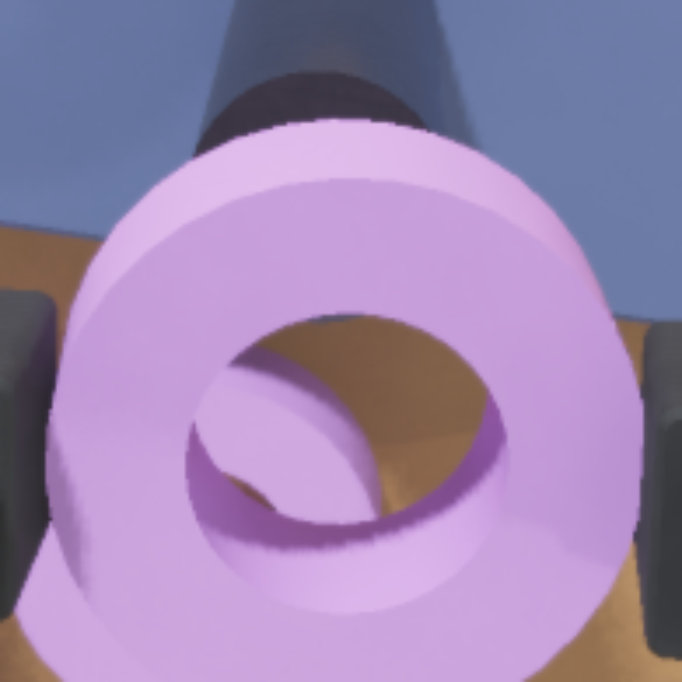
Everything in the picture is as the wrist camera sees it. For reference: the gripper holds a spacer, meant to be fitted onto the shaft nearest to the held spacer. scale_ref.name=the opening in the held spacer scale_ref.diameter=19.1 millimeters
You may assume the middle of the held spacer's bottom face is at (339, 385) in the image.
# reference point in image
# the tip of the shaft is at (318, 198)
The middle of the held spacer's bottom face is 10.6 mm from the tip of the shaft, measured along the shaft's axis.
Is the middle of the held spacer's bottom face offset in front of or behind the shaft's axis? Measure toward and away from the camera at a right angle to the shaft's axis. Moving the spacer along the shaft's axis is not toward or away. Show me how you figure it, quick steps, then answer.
Leading end at (339, 385), shaft at (318, 198)
Gap along the axis ≈ 10.6 mm
Pushed straight on, it lands at (342, 326)
Its miss has a component of 125.4 px away from the viewer
Scale that way ≈ 14.05 px/mm
Offset = 125.4 / 14.05 = 8.9 mm
Answer: behind
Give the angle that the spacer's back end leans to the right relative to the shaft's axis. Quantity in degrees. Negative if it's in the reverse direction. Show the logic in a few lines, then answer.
Leading end at (339, 385)
10 mm back along its center line: (345, 449)
If it were straight, that would be at (336, 449)
The difference has a component of 9.9 px to the right
At about 16.75 px/mm, that's 9.9 / 16.75 = 0.6 mm
Its back end leans asin(0.6 / 10) = 3° that way, so its leading end points to the left
Answer: 3
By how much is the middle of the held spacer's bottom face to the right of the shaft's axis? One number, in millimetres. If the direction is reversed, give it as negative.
2.2
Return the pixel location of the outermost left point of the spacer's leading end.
(61, 372)
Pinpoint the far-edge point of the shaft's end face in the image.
(309, 322)
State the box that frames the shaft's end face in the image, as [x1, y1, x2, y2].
[186, 71, 450, 322]
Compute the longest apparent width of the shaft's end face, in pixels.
264
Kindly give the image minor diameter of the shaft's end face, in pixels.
250
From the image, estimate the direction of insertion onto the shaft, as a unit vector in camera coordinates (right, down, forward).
[0.02, -0.24, 0.97]
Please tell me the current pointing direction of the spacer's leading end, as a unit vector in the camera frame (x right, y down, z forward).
[-0.04, -0.24, 0.97]
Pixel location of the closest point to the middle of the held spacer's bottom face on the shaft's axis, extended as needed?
(313, 250)
